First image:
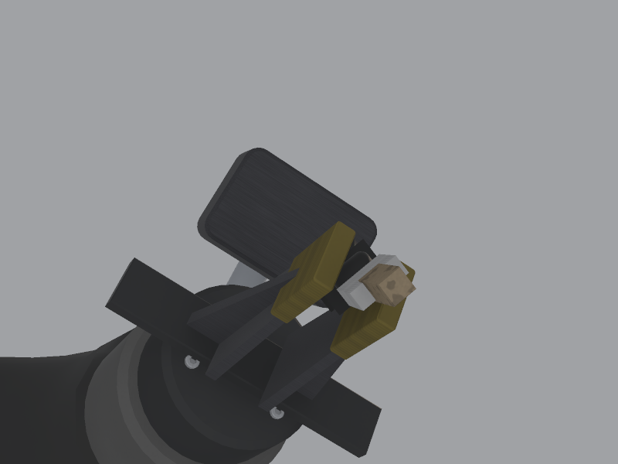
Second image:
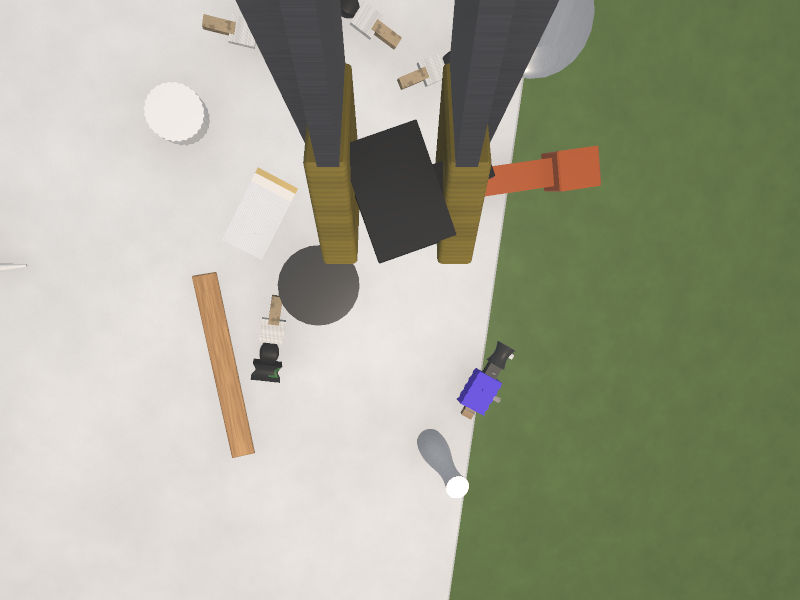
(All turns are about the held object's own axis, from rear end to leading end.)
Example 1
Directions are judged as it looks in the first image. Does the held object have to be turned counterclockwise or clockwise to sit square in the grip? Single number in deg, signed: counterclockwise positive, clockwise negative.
20
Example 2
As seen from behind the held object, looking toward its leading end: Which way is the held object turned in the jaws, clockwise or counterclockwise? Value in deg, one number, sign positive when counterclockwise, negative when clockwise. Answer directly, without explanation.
20
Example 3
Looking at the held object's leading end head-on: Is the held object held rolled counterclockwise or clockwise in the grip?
clockwise
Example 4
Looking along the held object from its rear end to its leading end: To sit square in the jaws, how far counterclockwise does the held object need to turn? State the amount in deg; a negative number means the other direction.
-20
